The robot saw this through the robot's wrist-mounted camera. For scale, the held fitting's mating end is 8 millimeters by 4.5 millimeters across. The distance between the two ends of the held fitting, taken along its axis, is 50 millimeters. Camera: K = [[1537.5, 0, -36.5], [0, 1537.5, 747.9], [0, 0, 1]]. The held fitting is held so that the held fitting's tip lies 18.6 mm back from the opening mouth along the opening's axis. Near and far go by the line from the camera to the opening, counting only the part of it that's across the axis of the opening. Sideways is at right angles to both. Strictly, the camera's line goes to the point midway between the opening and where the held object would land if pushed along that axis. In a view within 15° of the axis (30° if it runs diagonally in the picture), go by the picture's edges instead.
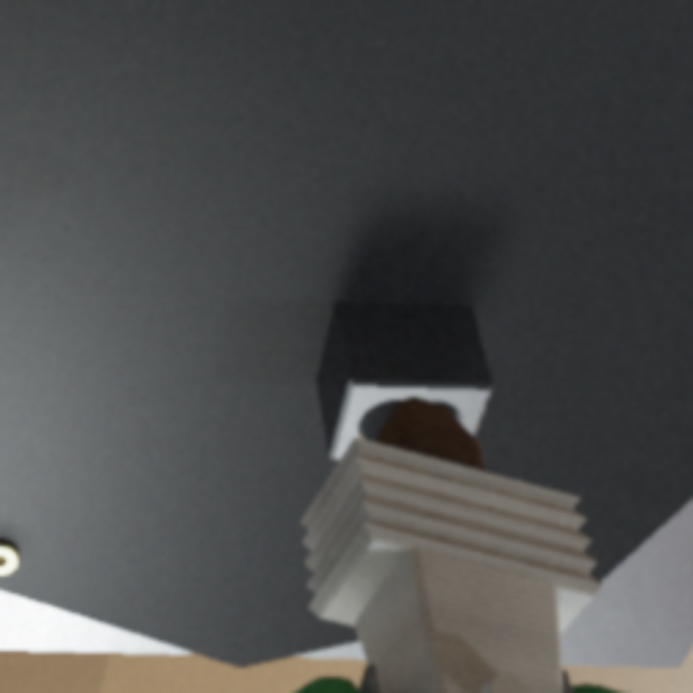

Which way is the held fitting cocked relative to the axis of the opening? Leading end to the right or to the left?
Right

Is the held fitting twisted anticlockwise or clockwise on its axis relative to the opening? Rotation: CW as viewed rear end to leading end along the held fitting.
Clockwise

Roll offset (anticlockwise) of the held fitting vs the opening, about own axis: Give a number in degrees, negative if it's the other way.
-15

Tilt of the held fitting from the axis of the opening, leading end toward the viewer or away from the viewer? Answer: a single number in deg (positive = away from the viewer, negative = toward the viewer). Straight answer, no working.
1

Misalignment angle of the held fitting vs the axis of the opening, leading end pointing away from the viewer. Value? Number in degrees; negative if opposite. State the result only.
1

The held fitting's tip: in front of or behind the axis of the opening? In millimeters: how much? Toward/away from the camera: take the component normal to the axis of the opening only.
18.2 mm in front

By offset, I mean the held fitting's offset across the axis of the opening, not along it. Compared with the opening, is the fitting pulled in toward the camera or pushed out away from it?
Pulled in
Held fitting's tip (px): (421, 410)
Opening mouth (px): (409, 425)
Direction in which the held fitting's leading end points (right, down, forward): [0.07, -0.79, 0.61]
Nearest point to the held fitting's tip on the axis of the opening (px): (441, 571)
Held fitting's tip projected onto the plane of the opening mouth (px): (387, 263)
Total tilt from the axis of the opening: 2°
